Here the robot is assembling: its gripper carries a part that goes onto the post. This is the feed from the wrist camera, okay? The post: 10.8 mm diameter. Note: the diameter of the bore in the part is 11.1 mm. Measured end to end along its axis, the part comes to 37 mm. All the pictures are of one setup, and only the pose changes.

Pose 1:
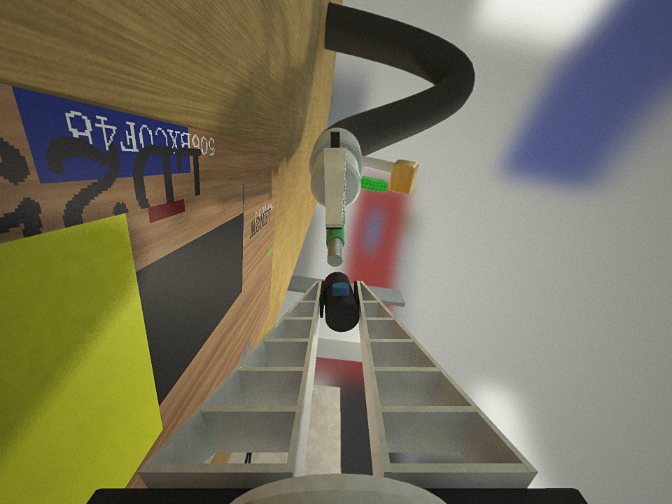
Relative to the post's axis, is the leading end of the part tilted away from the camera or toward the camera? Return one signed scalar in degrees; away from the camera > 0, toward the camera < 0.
18.9

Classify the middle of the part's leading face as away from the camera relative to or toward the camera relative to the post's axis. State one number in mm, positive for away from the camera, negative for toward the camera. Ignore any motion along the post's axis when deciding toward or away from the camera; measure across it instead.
2

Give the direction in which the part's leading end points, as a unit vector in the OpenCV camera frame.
[-0.09, -0.34, 0.94]

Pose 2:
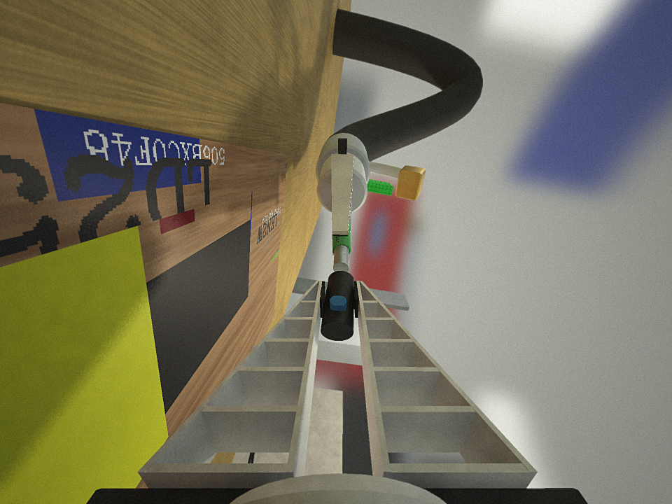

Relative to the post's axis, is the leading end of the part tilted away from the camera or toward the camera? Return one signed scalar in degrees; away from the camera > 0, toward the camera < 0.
-1.1

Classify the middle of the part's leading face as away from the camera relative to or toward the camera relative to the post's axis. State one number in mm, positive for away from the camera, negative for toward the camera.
-5

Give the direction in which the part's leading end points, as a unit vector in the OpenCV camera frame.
[0.06, -0.63, 0.77]
